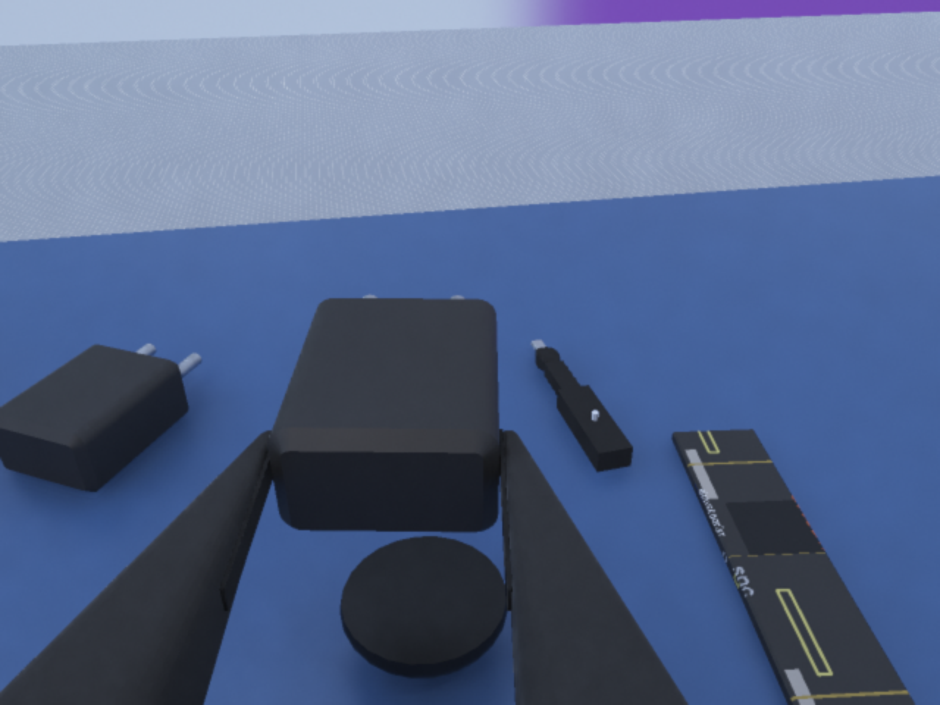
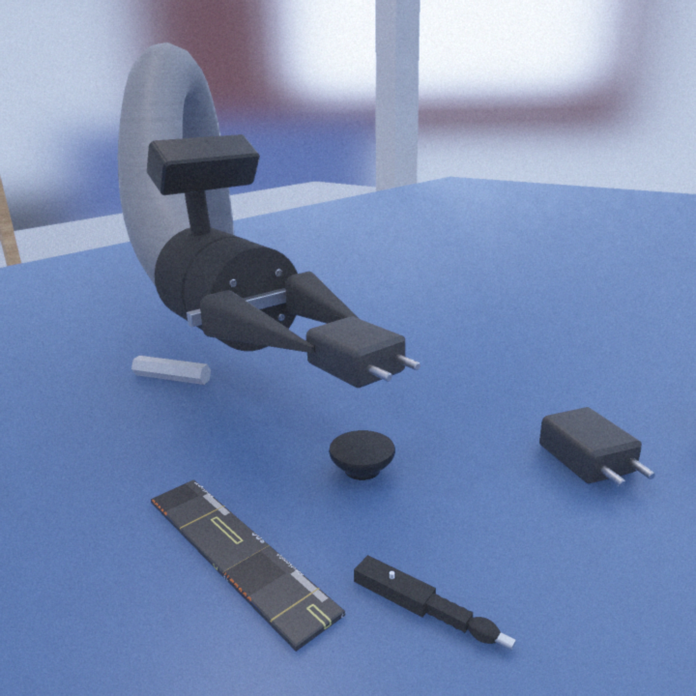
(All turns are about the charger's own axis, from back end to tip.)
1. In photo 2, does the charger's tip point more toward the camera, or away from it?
toward
